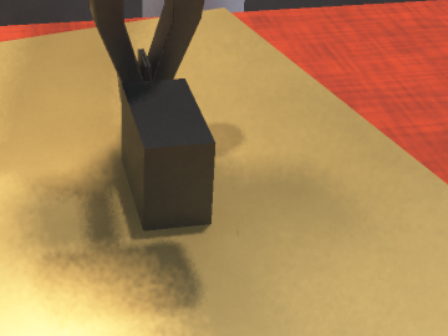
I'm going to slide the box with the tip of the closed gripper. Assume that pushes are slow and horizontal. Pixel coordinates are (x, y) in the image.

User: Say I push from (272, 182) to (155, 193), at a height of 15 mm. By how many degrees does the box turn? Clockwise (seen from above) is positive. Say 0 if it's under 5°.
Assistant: 53
